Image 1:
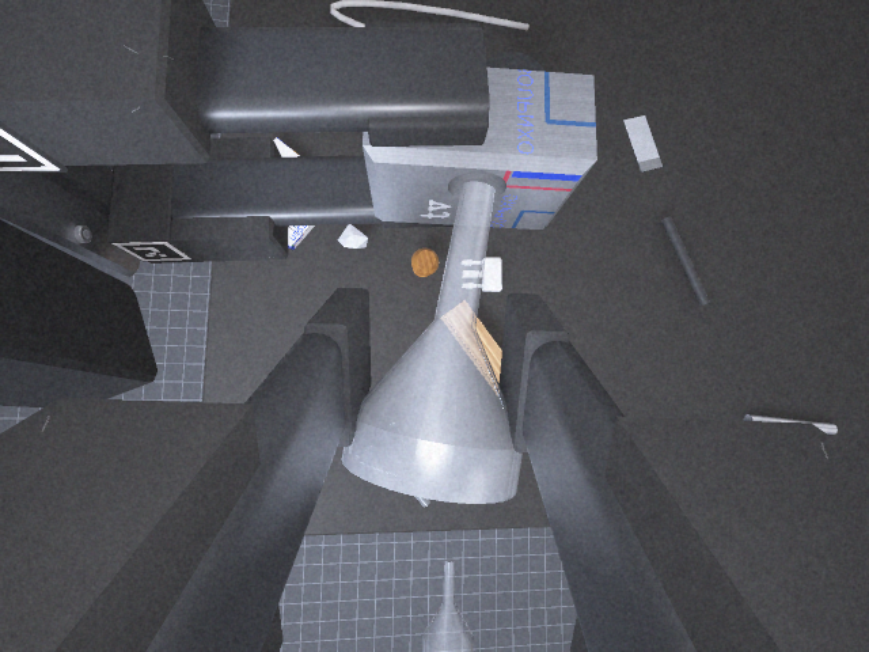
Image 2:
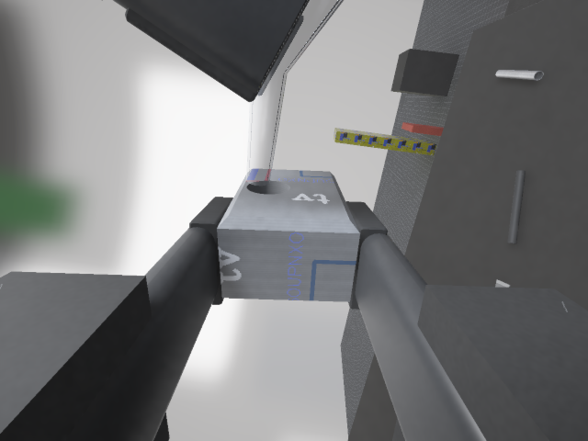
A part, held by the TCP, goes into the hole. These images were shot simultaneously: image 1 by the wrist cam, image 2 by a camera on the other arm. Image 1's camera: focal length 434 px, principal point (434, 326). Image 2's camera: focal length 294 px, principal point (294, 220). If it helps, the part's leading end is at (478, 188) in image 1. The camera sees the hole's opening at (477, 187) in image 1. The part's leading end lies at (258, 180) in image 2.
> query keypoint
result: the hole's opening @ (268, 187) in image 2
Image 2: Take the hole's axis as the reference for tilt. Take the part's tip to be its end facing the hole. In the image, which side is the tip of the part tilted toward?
Left
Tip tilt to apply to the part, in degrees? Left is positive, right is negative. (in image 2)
-6°
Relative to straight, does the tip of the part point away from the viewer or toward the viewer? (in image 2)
away
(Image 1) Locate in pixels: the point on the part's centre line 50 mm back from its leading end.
(441, 401)
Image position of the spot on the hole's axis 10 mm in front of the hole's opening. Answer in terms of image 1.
(476, 226)
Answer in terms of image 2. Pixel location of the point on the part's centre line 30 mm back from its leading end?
(268, 79)
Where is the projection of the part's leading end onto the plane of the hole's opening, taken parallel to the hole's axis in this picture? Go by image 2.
(258, 186)
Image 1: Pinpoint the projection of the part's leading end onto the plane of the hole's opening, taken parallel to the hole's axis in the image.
(478, 180)
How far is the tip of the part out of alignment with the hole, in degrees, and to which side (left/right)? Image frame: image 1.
9 degrees, right
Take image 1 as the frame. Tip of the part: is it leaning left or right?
Right.
